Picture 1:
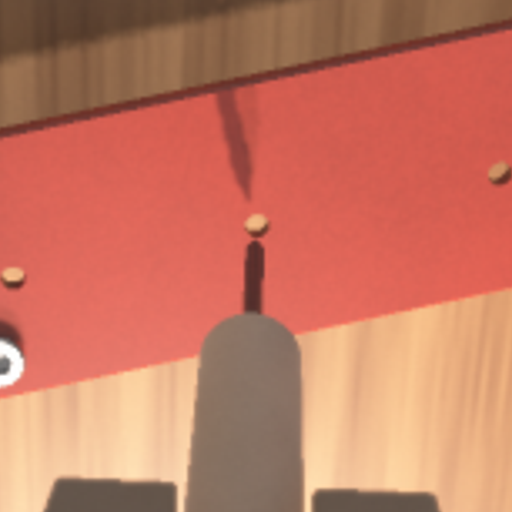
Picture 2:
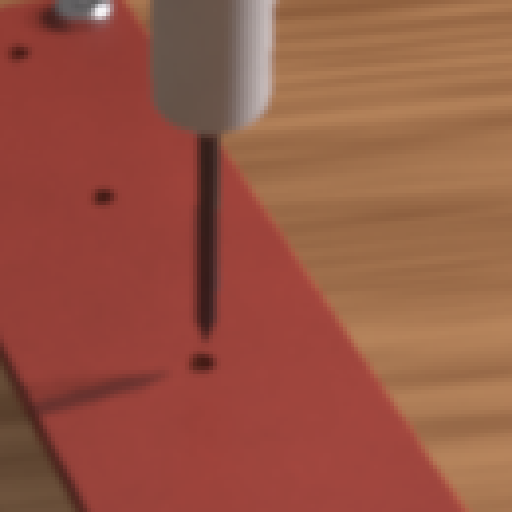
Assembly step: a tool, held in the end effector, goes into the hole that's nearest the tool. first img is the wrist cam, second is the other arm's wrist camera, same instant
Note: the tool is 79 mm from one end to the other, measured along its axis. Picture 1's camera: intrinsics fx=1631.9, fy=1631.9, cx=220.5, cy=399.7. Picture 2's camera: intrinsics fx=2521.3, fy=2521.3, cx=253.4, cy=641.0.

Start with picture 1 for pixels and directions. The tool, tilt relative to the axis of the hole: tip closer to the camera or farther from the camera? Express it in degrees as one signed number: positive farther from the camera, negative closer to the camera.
3
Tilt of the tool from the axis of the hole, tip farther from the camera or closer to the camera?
Farther
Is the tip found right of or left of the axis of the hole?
Left
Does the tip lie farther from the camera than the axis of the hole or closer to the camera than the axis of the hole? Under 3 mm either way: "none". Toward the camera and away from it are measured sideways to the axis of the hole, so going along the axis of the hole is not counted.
none
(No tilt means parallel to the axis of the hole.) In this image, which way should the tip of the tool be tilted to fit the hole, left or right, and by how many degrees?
Left, 8 degrees
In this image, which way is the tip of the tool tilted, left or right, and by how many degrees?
Right, 8 degrees
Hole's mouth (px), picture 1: [257, 226]
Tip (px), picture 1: [255, 239]
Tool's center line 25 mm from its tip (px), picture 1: [251, 340]
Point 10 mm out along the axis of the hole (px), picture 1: [270, 262]
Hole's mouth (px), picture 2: [200, 362]
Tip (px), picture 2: [205, 341]
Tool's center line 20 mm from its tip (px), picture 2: [208, 177]
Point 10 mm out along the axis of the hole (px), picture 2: [199, 274]
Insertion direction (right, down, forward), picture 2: [0.00, 0.70, 0.71]
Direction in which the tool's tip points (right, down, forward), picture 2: [-0.03, 0.59, 0.81]
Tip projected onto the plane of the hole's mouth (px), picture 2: [205, 366]
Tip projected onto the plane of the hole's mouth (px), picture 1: [251, 229]
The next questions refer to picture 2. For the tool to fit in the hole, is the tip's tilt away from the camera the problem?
Yes
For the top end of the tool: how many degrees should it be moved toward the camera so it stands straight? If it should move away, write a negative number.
-8°
